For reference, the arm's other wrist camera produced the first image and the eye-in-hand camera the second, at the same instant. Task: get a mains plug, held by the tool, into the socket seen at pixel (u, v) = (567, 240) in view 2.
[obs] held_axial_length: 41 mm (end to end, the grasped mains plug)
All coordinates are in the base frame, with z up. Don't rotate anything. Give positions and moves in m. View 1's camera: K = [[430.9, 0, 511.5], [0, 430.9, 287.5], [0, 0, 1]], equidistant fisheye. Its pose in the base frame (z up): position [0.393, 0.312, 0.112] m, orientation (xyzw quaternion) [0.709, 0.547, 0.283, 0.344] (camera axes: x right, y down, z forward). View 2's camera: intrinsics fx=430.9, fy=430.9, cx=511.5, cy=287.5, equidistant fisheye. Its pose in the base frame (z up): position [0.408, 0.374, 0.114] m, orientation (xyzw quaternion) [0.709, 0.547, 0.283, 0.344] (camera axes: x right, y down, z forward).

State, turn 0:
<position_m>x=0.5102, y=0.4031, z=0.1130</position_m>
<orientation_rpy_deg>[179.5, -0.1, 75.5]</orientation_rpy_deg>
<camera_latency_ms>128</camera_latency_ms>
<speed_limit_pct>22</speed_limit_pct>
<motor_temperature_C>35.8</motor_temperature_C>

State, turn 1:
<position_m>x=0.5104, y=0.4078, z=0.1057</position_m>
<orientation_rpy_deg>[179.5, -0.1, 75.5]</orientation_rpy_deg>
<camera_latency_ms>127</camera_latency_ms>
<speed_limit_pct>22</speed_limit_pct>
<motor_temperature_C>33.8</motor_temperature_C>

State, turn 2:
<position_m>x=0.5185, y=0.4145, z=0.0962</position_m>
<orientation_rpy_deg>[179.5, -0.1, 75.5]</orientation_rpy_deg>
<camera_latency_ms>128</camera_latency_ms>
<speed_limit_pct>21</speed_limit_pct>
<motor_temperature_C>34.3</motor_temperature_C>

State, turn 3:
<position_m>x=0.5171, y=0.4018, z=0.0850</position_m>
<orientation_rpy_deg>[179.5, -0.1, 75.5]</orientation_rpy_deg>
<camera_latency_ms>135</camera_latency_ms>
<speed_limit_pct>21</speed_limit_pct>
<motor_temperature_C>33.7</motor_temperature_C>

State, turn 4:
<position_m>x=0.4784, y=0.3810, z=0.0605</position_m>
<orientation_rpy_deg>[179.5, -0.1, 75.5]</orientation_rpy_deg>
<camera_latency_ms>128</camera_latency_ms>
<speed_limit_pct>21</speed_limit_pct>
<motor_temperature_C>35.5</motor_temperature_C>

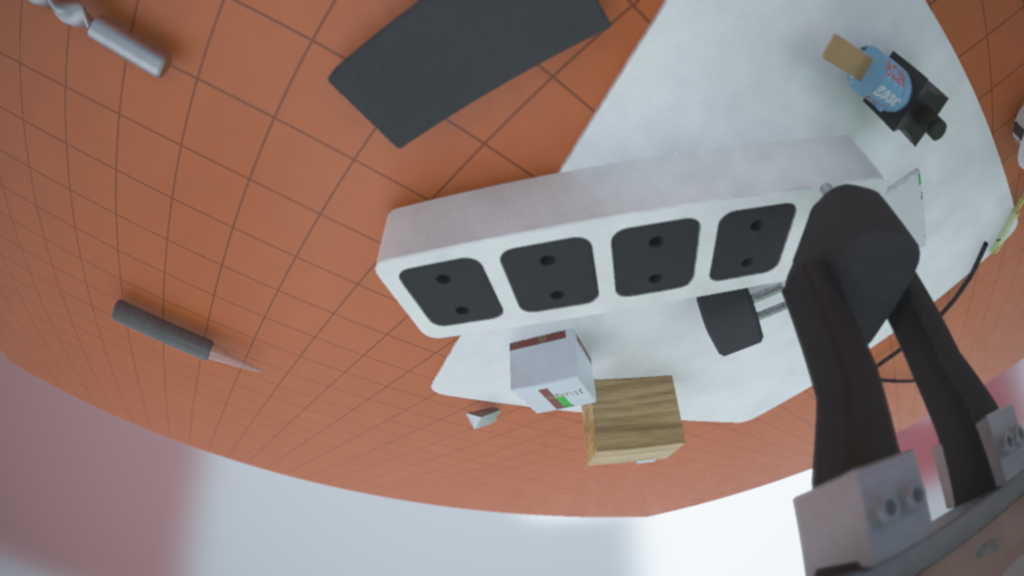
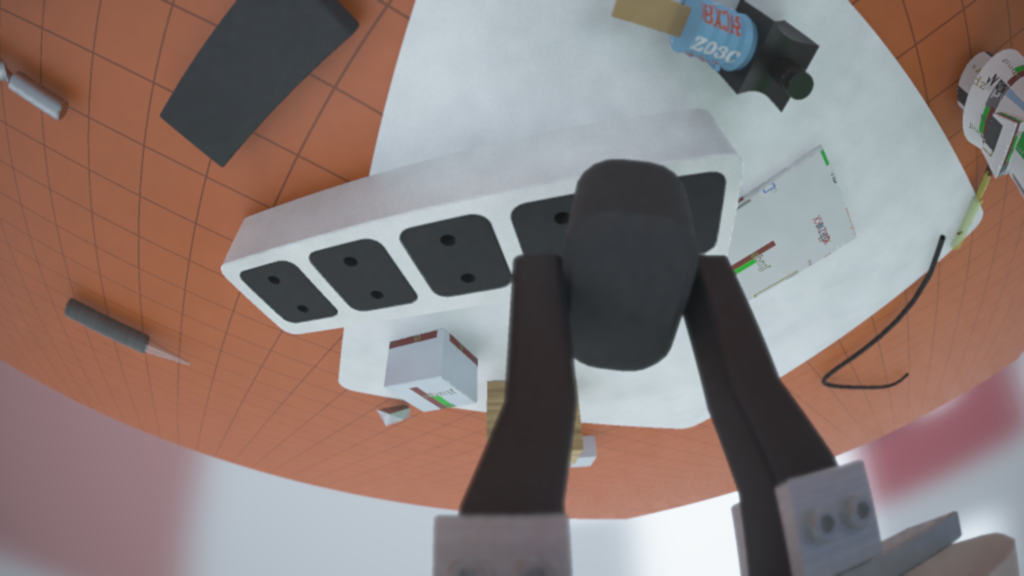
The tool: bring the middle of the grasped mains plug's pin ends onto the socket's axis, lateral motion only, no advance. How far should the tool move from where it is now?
x=0.0176, y=-0.0176, z=0.0000
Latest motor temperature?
35.5 C
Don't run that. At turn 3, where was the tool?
x=0.5171, y=0.4018, z=0.0850
